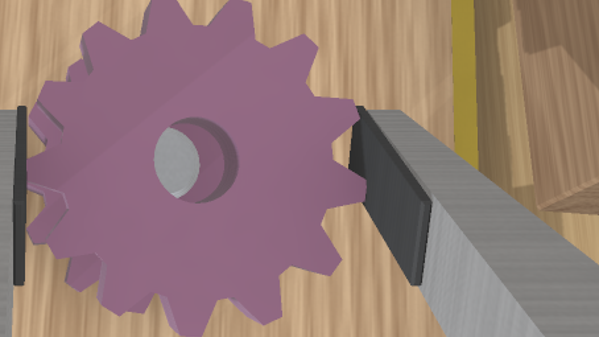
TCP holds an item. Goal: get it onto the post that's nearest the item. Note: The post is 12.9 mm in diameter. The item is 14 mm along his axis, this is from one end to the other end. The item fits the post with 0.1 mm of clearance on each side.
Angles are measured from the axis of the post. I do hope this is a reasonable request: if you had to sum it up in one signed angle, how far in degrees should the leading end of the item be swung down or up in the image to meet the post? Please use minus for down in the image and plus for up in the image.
-3.6°

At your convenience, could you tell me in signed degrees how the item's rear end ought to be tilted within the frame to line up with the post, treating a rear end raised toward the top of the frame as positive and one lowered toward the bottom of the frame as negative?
+3.6°

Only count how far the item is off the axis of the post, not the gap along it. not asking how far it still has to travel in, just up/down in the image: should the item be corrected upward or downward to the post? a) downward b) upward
b

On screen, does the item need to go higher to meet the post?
Yes

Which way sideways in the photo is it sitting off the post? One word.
right
